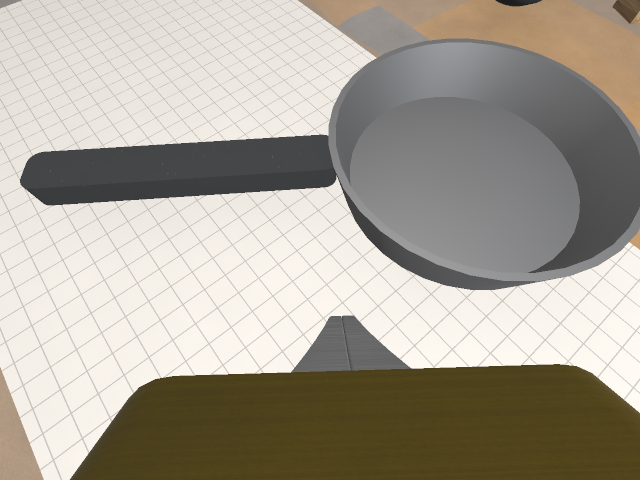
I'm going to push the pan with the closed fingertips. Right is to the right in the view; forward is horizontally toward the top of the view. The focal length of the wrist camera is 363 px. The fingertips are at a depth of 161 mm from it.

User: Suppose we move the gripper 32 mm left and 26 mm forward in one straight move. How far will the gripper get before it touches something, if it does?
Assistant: All the way

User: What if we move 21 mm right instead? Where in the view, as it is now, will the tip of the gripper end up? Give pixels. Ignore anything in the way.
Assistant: (389, 319)
